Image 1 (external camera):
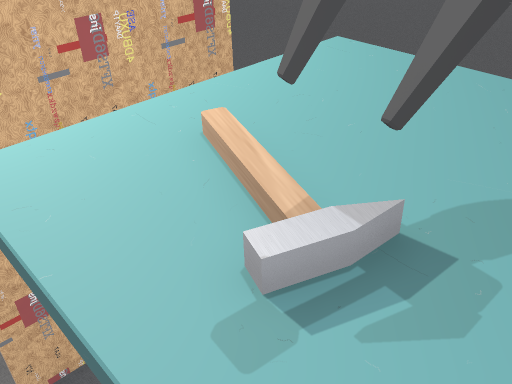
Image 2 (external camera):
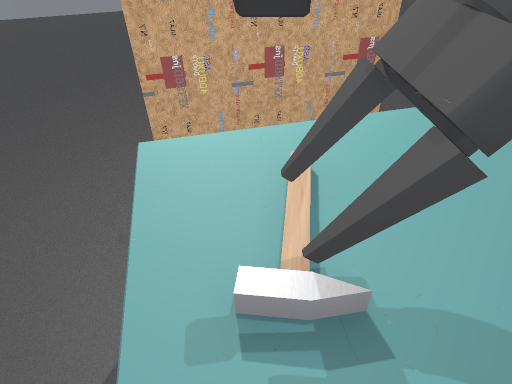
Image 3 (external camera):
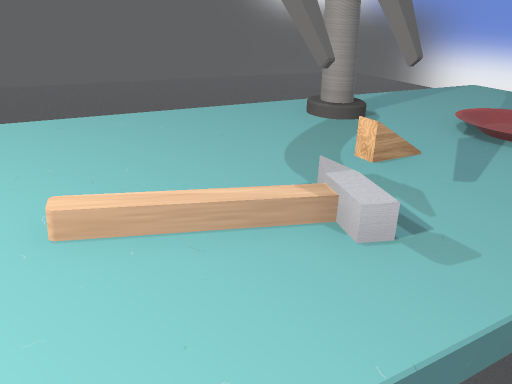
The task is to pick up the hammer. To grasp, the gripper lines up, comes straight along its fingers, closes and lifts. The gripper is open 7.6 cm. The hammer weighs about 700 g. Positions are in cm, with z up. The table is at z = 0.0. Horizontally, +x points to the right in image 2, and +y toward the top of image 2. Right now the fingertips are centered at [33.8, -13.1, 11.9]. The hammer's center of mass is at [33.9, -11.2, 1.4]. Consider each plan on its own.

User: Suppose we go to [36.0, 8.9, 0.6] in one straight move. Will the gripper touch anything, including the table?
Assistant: Yes

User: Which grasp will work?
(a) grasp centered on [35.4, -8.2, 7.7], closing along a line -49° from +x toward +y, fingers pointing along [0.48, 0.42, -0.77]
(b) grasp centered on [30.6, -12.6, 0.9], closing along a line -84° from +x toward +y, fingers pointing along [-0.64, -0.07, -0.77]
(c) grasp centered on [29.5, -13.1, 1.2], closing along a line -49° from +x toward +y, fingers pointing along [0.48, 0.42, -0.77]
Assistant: (b)

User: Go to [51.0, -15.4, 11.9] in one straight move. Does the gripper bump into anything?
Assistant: No.
